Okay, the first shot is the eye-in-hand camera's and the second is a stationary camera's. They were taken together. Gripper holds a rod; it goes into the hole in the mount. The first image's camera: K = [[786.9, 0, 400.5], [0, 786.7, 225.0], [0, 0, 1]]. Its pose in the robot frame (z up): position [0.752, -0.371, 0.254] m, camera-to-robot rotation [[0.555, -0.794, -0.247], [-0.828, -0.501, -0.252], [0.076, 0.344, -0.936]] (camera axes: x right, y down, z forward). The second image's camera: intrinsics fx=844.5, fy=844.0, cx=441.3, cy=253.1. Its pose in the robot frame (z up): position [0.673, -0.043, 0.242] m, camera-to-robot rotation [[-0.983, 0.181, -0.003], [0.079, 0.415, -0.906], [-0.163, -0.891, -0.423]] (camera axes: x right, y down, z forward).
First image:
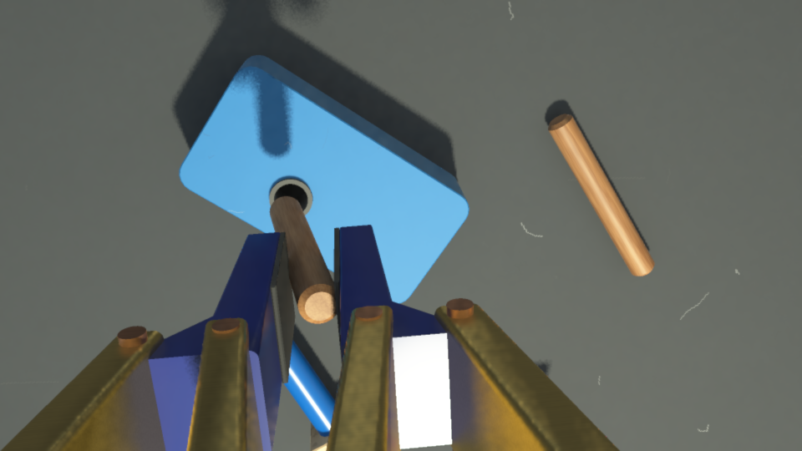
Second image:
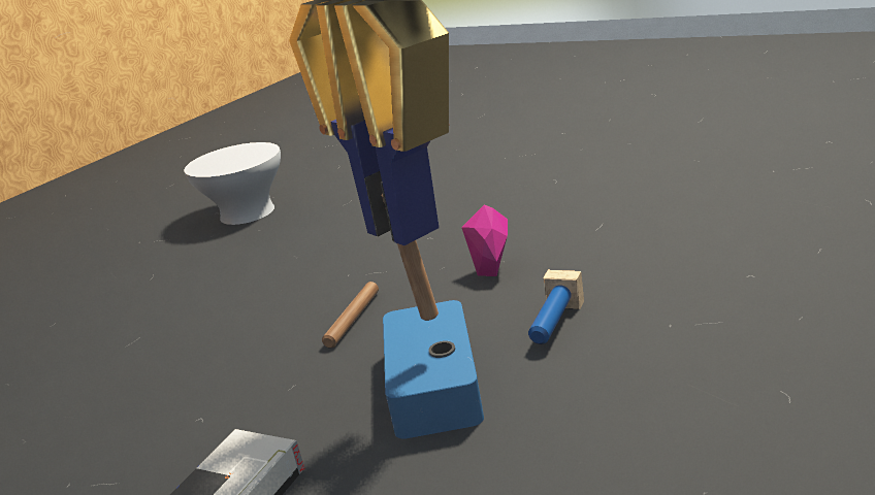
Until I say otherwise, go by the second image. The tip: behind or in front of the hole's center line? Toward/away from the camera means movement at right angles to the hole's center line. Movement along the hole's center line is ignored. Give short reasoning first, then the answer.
The second image: tip at (430, 317), hole at (441, 348)
The first image: tip at (285, 210), hole at (290, 200)
Let g be the gap along the axis, d the offset away from the second image's camera, and s the offset to the right in the second image
s ≈ -2.6 mm
In the second image it looks 15.3 mm out along the axis: 0.85 g + 0.52 d = 15.3
In the first image it looks -1.1 mm across the axis (right is positive): 0.94 d - 0.35 s = -1.1
Solving: g = 19.3 mm, d = -2.1 mm
Answer: In front
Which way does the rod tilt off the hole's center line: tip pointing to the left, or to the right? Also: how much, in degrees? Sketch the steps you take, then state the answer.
Tip at (430, 317)
30 mm back along its center line: (412, 260)
If it were straight, that would be at (419, 262)
The difference has a component of 6.8 px to the left
At about 2.15 px/mm, that's 6.8 / 2.15 = 3.2 mm
Its back end leans asin(3.2 / 30) = 6° that way, so its tip points to the right
Answer: 6° right
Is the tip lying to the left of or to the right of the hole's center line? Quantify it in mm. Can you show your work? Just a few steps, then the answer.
Tip at (430, 317), hole at (441, 348)
Gap along the axis ≈ 19.2 mm
Pushed straight in, it lands at (437, 351)
Its miss has a component of 5.3 px to the left
Scale that way ≈ 2.04 px/mm
Offset = 5.3 / 2.04 = 2.6 mm
Answer: 2.6 mm left
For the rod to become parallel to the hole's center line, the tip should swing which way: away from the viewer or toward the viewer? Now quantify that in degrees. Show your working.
Tip at (430, 317)
30 mm back along its center line: (412, 260)
If it were straight, that would be at (419, 262)
The difference has a component of 3.7 px away from the viewer
At about 0.91 px/mm, that's 3.7 / 0.91 = 4.1 mm
Its back end leans asin(4.1 / 30) = 8° that way, so its tip points toward the viewer
Answer: 8° away
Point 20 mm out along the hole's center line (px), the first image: (287, 222)
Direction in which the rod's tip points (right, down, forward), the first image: [-0.25, -0.32, 0.92]
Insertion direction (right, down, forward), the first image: [-0.08, -0.34, 0.94]
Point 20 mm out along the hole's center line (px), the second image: (435, 313)
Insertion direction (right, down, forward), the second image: [0.16, 0.89, 0.42]
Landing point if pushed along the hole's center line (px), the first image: (289, 189)
